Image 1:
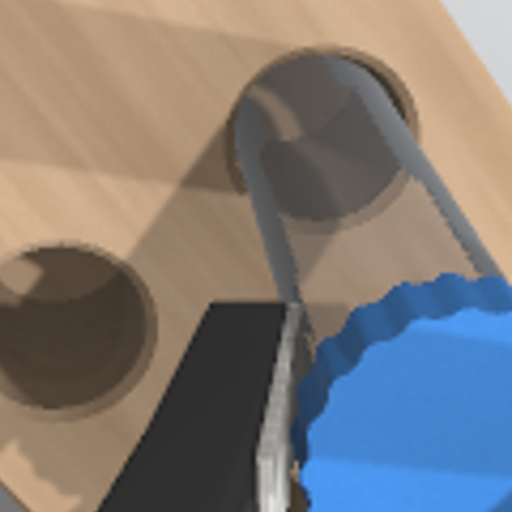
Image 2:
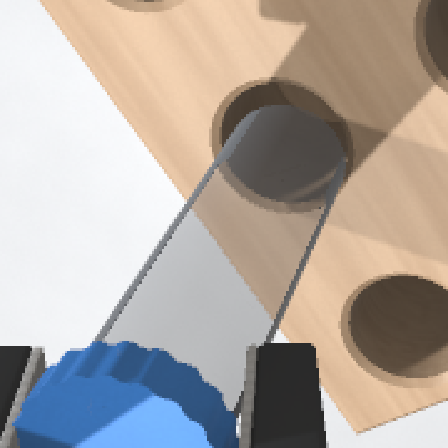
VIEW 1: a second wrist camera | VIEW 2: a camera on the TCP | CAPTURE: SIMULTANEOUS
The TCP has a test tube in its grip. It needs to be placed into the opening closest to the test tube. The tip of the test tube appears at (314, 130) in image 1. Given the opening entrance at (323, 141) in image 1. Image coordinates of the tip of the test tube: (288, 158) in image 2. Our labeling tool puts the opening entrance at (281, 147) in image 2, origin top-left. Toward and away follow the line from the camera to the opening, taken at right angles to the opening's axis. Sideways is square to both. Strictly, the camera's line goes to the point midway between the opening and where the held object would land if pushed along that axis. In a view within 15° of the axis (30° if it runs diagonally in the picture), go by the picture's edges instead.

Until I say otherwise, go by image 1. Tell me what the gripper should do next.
Shift the test tube 2.5 mm further from the camera. Then slide it straight in.
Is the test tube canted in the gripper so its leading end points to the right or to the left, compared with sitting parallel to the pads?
Left
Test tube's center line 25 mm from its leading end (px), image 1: (339, 185)
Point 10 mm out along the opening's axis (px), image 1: (334, 161)
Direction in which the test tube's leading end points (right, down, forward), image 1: [-0.21, -0.31, 0.93]
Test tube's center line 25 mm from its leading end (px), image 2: (257, 213)
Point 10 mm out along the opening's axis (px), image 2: (268, 168)
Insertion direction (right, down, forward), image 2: [0.23, -0.51, 0.83]
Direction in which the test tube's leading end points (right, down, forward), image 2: [0.21, -0.51, 0.84]
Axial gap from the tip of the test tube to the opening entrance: 0.4 mm
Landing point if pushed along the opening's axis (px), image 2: (288, 157)
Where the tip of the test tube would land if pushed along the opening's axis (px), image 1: (313, 129)
